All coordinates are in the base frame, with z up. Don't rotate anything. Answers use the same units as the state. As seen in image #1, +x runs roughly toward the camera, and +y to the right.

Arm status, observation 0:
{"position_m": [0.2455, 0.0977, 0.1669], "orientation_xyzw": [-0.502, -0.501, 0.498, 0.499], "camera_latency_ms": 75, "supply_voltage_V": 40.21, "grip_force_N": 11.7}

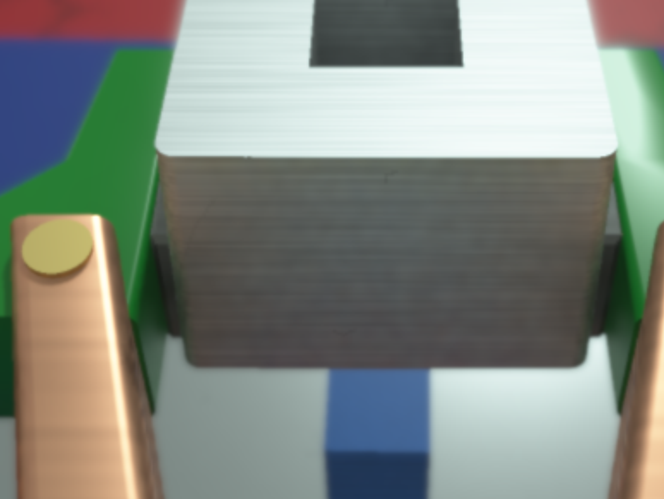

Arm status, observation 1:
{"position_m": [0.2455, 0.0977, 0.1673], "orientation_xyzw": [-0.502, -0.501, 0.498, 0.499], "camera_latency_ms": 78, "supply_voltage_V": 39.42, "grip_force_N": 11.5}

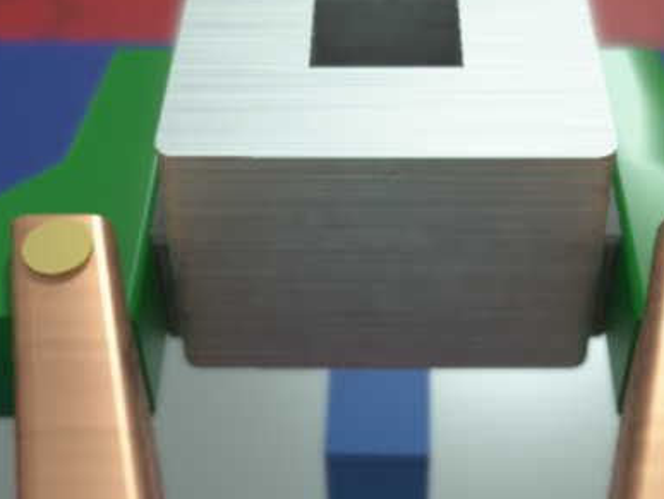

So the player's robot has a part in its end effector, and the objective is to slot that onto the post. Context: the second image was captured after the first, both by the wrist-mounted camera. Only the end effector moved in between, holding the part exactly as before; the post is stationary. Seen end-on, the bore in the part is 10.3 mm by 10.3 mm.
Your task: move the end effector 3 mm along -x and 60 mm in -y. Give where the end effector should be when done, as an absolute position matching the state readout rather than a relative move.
[0.2425, 0.0377, 0.1673]

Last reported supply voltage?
39.42 V
